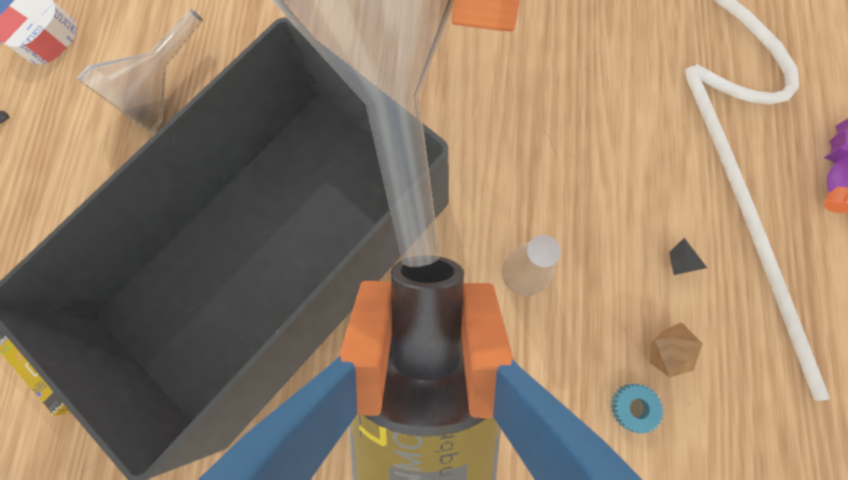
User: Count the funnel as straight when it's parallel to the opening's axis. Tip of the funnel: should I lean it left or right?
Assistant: Left.
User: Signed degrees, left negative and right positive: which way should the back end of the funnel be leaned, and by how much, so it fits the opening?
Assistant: +10°
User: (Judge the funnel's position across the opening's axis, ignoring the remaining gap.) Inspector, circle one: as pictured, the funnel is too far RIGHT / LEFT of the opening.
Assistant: Left
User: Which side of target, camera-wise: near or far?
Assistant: Near.
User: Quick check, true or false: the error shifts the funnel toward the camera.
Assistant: True
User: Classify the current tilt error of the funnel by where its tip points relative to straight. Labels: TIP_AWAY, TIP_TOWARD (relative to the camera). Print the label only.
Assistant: TIP_TOWARD
